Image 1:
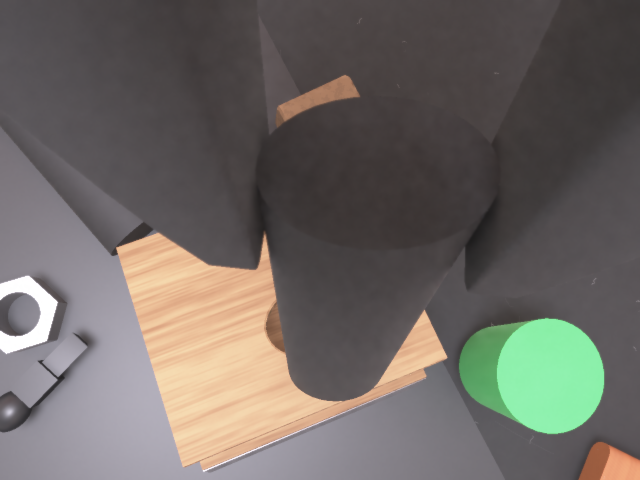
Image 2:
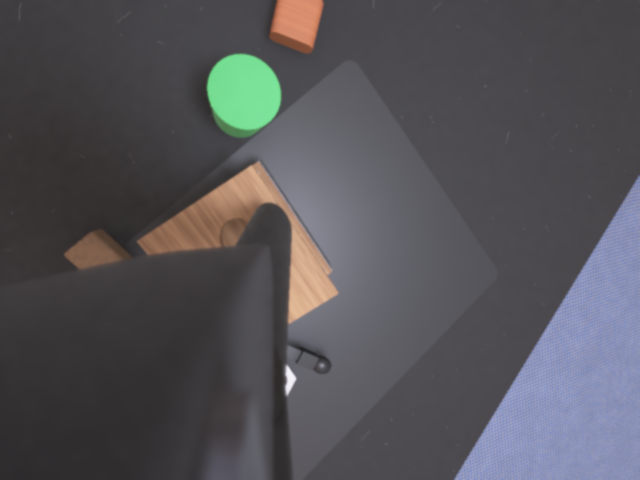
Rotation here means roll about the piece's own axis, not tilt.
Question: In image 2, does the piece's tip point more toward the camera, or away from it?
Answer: away
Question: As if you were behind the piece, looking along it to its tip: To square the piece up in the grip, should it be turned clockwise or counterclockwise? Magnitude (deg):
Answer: clockwise, 7°
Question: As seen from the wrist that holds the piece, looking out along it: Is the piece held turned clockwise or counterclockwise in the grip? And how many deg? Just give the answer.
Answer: counterclockwise, 7°
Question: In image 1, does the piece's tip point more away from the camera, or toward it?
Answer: away
